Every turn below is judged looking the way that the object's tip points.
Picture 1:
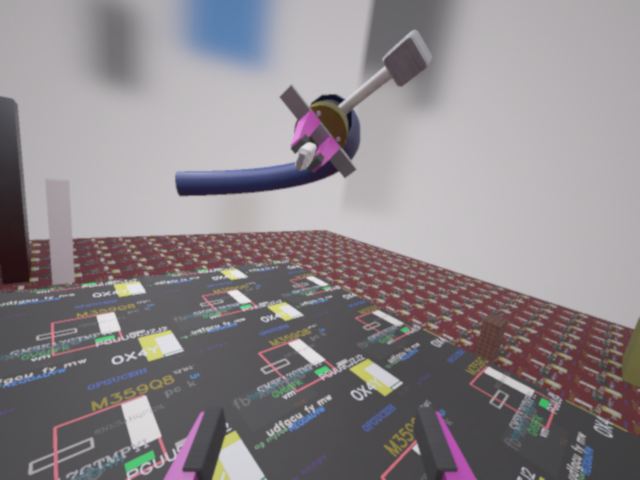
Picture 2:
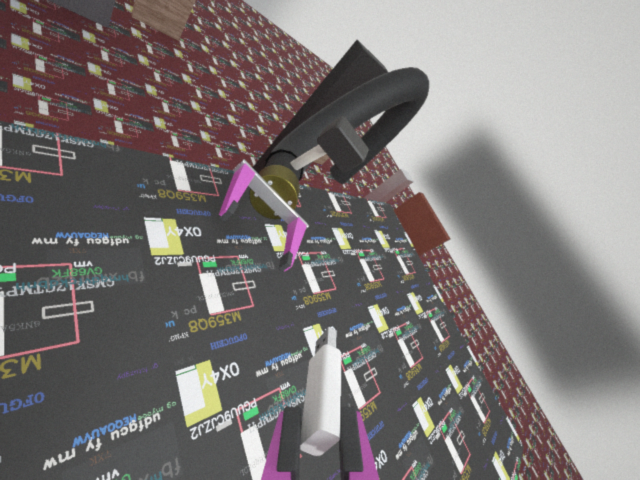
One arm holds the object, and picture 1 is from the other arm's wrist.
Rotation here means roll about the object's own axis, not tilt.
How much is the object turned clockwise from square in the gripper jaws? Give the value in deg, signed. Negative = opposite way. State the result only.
31

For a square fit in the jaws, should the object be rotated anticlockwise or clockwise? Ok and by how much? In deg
Anticlockwise, 31°

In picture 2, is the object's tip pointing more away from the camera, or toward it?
Away
